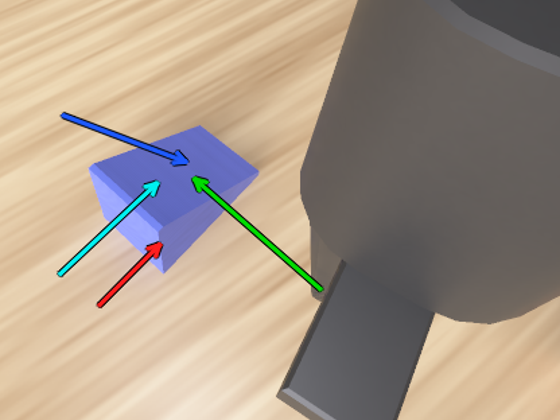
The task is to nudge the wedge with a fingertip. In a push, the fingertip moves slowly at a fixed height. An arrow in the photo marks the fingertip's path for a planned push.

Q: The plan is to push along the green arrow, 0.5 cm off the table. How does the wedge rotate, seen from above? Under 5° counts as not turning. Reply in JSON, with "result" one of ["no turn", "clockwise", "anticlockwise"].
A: {"result": "anticlockwise"}
